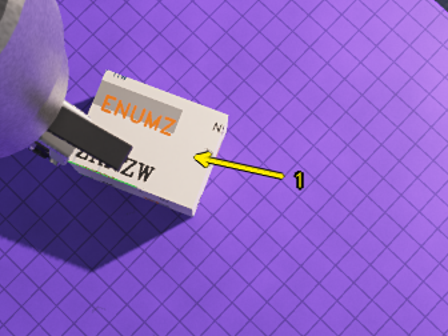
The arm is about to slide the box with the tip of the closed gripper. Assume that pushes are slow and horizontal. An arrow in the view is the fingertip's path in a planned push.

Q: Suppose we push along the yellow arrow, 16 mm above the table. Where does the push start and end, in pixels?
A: From (281, 176) to (197, 157)

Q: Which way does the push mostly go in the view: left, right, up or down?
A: left

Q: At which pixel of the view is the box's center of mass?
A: (151, 145)

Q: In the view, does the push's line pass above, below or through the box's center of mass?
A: Through it

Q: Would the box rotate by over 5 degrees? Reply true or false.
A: false
